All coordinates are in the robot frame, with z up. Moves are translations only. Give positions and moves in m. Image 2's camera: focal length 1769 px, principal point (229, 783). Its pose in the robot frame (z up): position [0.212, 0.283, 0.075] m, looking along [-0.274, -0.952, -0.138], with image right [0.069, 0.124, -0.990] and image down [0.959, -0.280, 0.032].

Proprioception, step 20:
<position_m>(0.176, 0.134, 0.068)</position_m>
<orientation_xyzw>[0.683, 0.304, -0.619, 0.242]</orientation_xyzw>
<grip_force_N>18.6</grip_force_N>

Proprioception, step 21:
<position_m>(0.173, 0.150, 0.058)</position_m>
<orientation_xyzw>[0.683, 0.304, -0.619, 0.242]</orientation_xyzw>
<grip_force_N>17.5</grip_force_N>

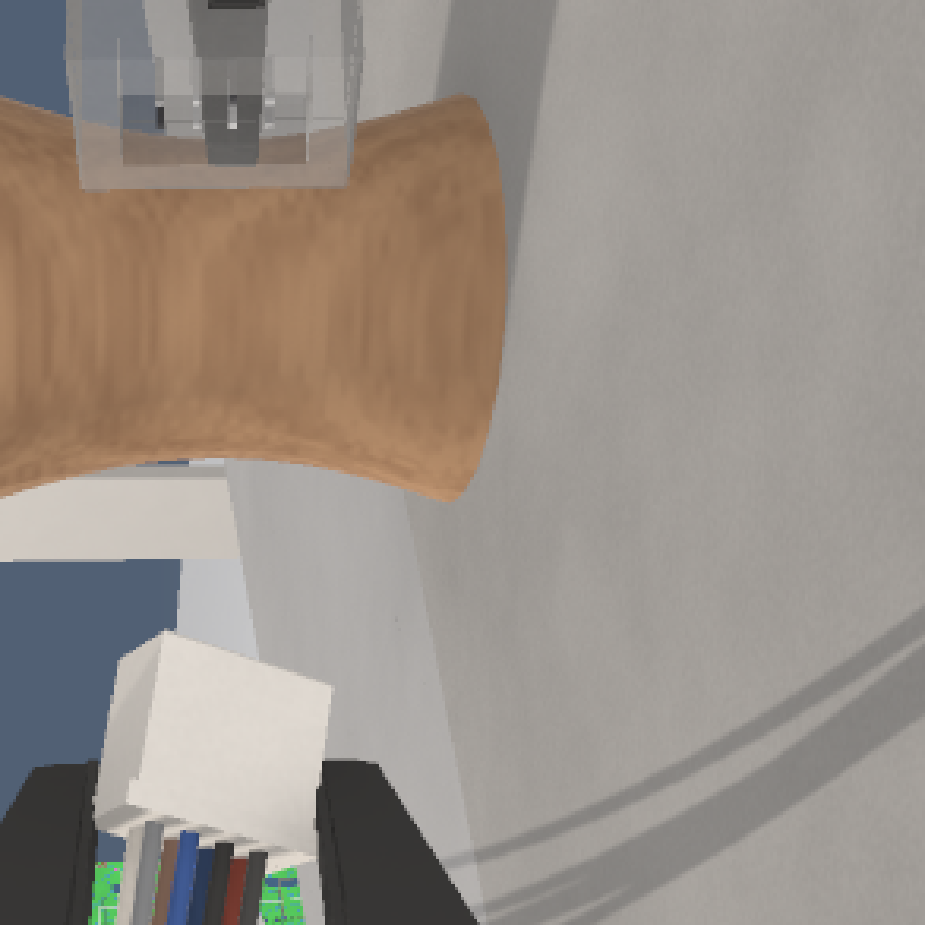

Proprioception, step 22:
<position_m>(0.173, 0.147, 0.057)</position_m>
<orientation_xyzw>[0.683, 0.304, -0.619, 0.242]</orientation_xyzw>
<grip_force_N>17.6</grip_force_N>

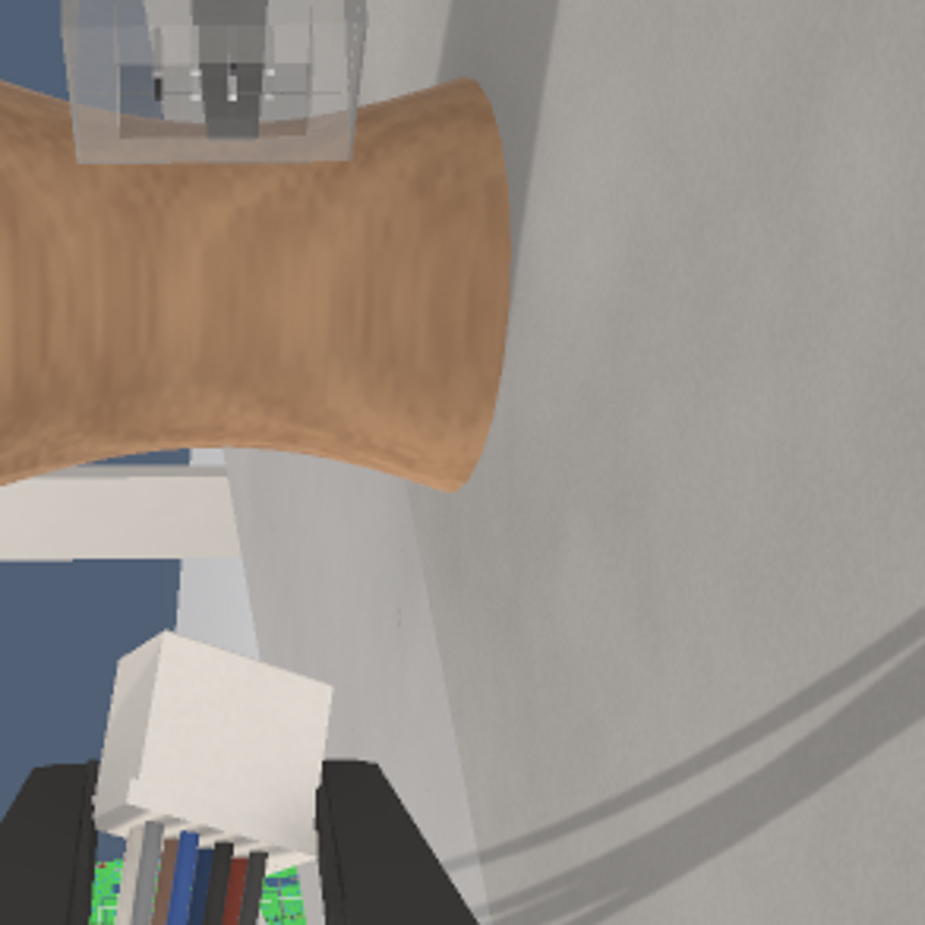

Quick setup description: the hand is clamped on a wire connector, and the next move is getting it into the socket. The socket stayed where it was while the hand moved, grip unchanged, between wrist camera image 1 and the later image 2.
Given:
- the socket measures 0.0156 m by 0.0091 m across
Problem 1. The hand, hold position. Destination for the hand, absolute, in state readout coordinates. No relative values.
(0.173, 0.147, 0.057)
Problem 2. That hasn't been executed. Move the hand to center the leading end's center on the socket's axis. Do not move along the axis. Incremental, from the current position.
(0.000, 0.012, 0.002)
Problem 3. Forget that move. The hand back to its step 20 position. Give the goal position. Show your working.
Now at (0.173, 0.147, 0.057)
Move by (0.003, -0.013, 0.011)
x: 0.173 + 0.003 = 0.176
y: 0.147 - 0.013 = 0.134
z: 0.057 + 0.011 = 0.068
Final answer: (0.176, 0.134, 0.068)
